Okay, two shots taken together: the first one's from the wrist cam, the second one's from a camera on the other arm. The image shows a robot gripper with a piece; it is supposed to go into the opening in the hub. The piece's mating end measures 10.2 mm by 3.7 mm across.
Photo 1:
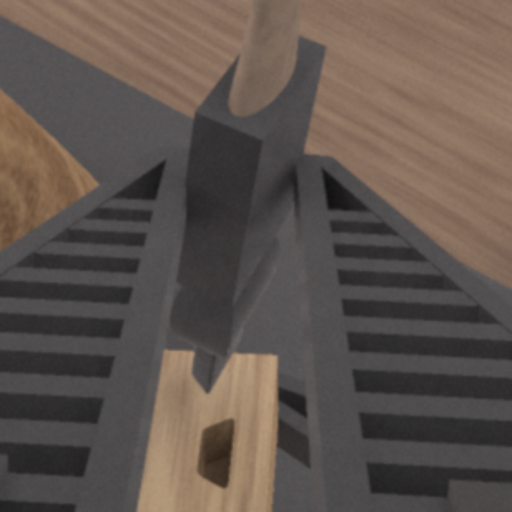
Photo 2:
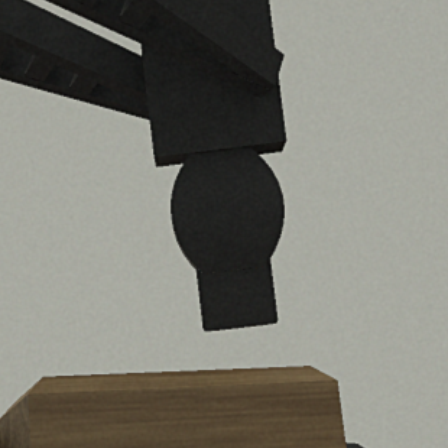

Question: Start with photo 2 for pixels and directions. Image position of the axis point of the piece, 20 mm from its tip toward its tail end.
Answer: (222,182)

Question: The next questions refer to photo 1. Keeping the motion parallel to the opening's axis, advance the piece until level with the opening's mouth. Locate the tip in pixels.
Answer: (214,394)

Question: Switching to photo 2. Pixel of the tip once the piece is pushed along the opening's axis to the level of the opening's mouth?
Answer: (245,375)

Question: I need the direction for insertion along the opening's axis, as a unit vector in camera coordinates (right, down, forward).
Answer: [0.09, 0.97, -0.23]

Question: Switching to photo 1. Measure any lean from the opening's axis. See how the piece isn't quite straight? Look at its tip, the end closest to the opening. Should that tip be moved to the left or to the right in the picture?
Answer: Right

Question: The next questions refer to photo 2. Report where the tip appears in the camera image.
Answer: (240,327)

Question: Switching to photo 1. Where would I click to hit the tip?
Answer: (212,361)

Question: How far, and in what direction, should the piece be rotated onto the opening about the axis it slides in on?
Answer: 20 degrees counterclockwise

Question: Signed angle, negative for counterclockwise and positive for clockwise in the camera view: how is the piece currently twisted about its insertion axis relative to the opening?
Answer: 20°

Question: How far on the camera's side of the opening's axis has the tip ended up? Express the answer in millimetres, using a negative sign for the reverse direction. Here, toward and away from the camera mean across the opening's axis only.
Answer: -9

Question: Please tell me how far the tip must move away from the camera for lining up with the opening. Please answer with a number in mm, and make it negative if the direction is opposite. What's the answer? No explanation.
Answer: -9

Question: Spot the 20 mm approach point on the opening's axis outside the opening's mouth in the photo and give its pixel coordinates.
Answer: (209,346)

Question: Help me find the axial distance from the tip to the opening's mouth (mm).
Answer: 6

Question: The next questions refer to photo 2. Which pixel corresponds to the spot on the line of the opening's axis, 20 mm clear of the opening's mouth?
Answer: (168,230)

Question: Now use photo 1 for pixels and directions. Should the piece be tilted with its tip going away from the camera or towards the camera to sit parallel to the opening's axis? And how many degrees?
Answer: 6 degrees towards

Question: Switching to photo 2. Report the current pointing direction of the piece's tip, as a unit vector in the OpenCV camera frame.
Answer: [0.11, 0.99, -0.06]

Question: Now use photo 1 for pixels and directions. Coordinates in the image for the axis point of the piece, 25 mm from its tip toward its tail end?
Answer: (235,237)

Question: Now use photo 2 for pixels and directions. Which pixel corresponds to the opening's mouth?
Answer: (182,376)

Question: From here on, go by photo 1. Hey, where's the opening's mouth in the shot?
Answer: (215,451)
